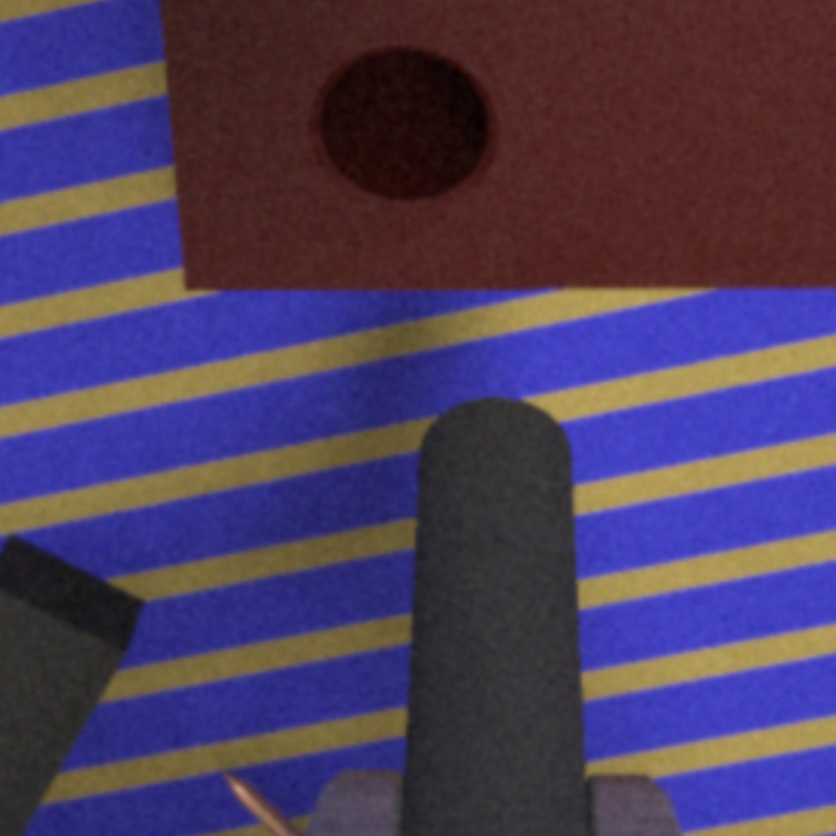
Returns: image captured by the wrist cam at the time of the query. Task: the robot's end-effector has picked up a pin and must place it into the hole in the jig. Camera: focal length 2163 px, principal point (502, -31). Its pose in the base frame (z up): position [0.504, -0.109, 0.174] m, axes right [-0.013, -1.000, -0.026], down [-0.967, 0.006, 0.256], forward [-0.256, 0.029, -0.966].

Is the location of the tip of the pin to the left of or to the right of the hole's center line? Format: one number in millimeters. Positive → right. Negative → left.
8.0
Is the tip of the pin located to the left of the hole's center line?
no
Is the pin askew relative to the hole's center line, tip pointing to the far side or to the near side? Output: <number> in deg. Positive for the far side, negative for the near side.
-6.0
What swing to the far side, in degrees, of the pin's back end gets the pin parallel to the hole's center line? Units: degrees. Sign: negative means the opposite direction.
-6.0
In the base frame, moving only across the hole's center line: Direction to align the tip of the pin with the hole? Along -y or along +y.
+y
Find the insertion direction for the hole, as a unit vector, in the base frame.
[0.14, 0.00, -0.99]
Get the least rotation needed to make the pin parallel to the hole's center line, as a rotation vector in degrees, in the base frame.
[-1, 6, 0]
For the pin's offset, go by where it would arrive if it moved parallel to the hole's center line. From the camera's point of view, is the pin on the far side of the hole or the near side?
The far side
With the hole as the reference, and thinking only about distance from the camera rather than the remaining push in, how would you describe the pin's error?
Further from the camera than the target
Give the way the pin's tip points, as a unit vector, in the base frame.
[0.25, 0.02, -0.97]
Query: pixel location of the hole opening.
(403, 131)
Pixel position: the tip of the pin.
(495, 442)
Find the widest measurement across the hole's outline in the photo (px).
170 px
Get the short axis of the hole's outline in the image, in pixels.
150 px
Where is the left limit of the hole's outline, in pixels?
(319, 123)
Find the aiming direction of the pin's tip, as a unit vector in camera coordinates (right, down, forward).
[0.00, -0.49, 0.87]
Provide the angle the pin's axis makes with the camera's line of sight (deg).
41.6°
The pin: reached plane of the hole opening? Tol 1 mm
no
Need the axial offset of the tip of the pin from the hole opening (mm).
12.4 mm
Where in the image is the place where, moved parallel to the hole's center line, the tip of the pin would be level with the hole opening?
(500, 339)
